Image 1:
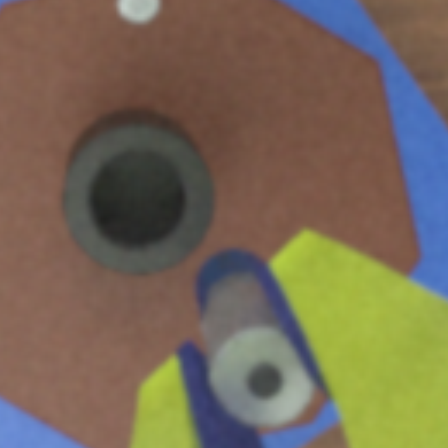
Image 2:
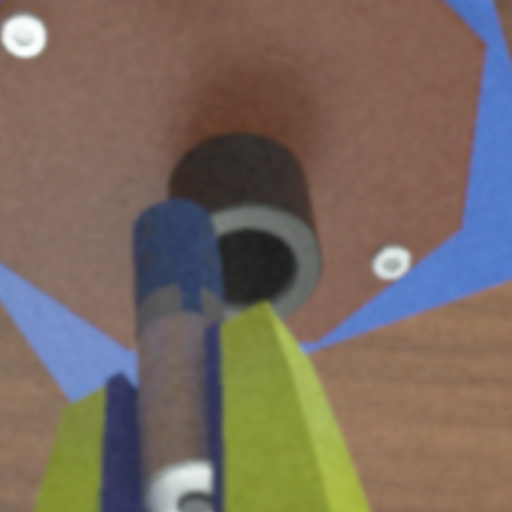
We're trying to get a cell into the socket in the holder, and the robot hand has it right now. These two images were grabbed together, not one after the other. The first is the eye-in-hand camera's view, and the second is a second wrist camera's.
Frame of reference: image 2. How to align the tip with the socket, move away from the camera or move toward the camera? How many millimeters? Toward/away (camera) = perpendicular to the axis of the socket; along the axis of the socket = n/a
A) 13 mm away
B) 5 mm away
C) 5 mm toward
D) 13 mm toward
A

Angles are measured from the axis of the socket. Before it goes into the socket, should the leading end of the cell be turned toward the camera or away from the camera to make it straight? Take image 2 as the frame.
away

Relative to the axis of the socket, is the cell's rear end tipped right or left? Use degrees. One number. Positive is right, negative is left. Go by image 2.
+1

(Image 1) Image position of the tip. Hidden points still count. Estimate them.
(234, 286)

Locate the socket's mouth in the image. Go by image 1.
(138, 201)

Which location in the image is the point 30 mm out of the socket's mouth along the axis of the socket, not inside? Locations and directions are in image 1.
(147, 249)

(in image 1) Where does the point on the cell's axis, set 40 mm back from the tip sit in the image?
(261, 368)

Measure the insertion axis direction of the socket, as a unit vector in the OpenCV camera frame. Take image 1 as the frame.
[0.02, -0.14, 0.99]

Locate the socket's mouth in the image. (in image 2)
(246, 270)

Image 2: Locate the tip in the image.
(173, 232)

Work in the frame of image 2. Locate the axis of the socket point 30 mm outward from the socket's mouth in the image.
(264, 421)

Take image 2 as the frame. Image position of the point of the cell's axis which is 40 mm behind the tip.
(192, 470)

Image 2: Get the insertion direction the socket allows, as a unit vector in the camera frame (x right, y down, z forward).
[-0.07, -0.64, 0.76]

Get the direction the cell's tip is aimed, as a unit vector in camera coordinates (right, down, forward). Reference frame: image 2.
[-0.09, -0.67, 0.74]

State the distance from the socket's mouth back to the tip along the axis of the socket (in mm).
8 mm

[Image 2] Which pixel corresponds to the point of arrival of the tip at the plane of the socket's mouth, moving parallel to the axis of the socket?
(172, 195)

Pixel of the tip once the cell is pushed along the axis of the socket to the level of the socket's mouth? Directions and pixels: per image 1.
(228, 271)
